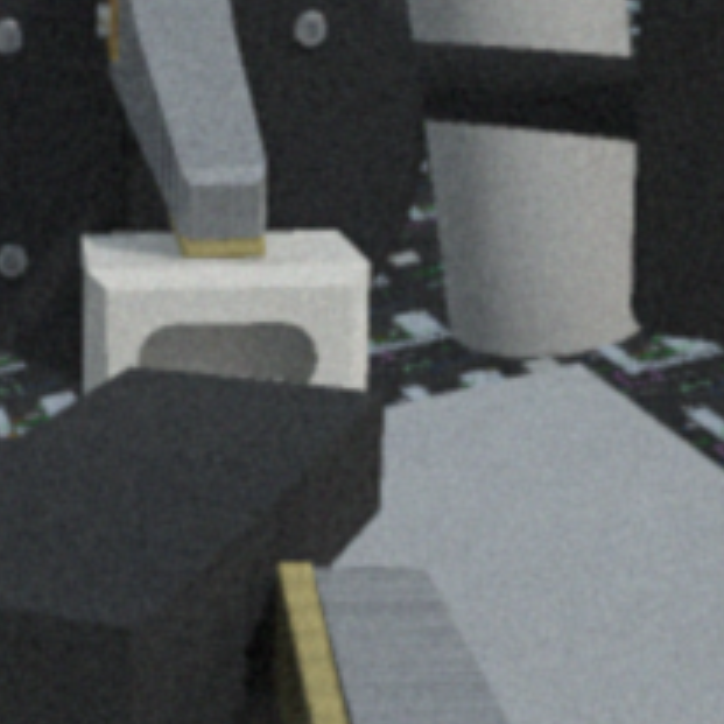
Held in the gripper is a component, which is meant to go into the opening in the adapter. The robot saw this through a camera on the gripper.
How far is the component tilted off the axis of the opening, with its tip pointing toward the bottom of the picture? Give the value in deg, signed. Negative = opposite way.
-3
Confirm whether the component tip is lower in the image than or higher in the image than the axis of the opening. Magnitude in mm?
0.0 mm
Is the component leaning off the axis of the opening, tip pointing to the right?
Yes
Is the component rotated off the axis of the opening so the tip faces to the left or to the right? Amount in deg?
Right, 24 degrees
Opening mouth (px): (227, 359)
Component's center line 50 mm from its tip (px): (29, 620)
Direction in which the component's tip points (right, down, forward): [0.45, -0.25, 0.86]
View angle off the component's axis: 23 degrees
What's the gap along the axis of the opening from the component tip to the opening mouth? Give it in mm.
Can't tell exactly from nearly end-on: probably 14 to 34 mm. A side view would settle it.
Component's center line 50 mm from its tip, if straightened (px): (377, 615)
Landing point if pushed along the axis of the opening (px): (250, 360)
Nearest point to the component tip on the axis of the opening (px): (252, 415)
